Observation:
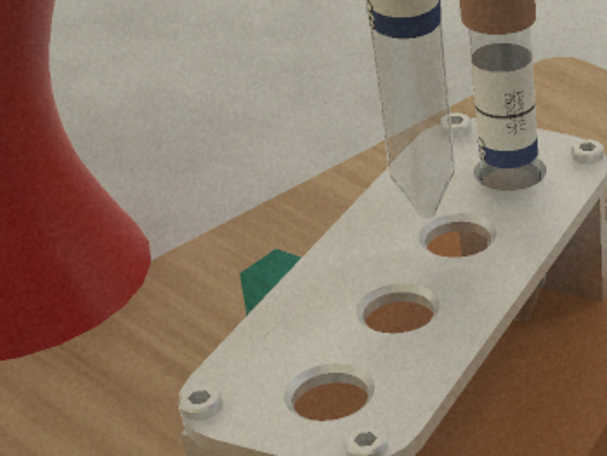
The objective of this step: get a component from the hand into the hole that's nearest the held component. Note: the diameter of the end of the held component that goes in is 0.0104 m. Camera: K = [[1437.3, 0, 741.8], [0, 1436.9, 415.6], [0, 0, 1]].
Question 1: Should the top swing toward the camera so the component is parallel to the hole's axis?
no
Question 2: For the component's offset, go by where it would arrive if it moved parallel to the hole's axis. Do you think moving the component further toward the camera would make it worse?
Yes
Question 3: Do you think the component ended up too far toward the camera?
Yes
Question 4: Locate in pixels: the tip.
[426, 213]
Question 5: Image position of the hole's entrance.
[457, 235]
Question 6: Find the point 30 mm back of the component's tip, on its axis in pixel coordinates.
[409, 61]
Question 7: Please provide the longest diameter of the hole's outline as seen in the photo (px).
66 px
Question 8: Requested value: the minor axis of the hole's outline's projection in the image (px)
37 px
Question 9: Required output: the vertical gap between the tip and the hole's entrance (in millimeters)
6.8 mm
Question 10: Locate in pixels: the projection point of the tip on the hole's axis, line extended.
[454, 201]
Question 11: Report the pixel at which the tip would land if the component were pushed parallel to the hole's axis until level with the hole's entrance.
[431, 247]
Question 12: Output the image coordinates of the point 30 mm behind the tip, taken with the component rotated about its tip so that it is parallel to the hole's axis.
[406, 46]
